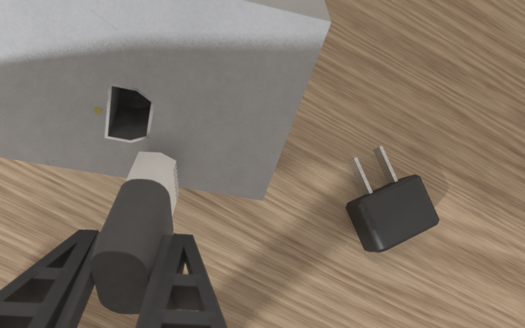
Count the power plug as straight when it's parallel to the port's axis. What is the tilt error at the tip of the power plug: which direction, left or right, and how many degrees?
Right, 6.0°
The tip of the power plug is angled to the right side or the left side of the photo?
It is angled to the right side.
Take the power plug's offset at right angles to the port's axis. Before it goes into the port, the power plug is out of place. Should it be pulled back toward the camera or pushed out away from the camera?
Pulled back
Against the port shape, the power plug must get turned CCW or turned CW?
CW
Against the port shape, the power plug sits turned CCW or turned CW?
CCW
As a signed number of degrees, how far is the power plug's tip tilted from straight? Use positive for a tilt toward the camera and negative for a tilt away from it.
-4.8°
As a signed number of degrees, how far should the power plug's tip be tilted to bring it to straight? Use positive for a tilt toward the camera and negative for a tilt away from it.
+4.8°
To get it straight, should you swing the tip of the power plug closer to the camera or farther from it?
closer
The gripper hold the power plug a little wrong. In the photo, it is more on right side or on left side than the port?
Right side
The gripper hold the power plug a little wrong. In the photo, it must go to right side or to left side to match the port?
Left side
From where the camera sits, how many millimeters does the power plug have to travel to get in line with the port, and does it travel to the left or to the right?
11.0 mm, to the left
